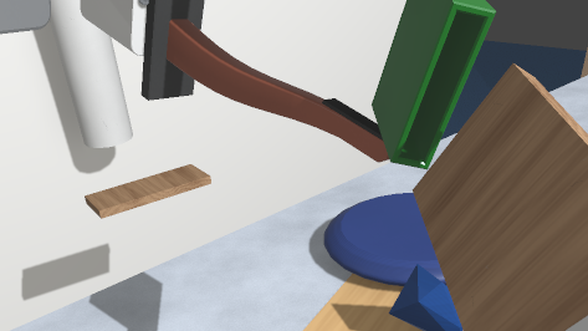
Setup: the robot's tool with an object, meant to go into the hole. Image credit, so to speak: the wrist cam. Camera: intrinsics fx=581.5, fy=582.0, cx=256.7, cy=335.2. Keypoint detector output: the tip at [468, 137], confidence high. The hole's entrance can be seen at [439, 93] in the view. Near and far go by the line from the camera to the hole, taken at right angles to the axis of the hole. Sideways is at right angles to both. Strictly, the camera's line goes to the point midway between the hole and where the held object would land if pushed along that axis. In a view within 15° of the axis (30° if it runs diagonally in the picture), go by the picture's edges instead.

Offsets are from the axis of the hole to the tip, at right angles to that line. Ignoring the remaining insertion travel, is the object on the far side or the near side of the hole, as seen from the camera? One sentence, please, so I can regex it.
It is on the far side.

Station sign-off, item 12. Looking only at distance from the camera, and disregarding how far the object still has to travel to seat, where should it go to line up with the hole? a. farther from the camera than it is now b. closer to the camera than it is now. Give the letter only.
b

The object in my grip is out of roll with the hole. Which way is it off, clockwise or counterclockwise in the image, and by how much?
Clockwise, by 16°.

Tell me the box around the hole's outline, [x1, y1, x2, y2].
[399, 11, 485, 162]

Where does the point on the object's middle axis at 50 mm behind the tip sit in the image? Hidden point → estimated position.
[542, 262]

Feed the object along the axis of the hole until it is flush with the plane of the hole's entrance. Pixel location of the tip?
[458, 119]

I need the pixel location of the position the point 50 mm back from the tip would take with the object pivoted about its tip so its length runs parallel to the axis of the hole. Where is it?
[542, 262]
